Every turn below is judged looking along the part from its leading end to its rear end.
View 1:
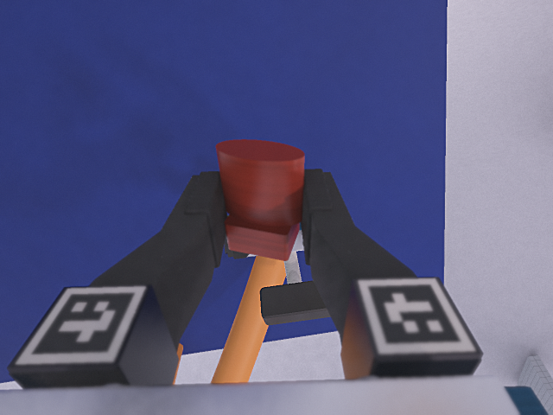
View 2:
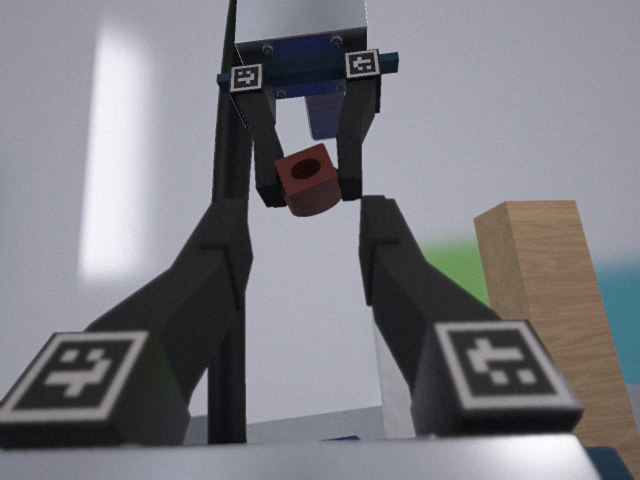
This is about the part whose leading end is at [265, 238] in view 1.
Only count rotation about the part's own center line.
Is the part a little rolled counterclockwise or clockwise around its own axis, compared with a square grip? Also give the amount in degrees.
17 degrees counterclockwise

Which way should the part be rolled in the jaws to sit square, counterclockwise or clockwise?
clockwise
